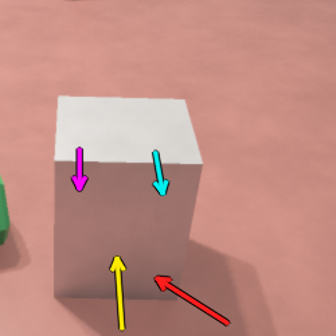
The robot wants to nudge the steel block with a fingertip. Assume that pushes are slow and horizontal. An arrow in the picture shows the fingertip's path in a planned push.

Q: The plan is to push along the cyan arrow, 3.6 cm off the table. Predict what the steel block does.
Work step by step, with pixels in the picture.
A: The push goes from [155, 152] to [162, 193].
In the picture, it goes mostly down.
The center of mass is at [118, 199]. Projected to the push's height, it's at [117, 208].
The push's line passes right of the center of mass.
Pushing down, right of the center of mass, turns it clockwise.
Answer: It slides, and turns clockwise by about 20° (seen from above).
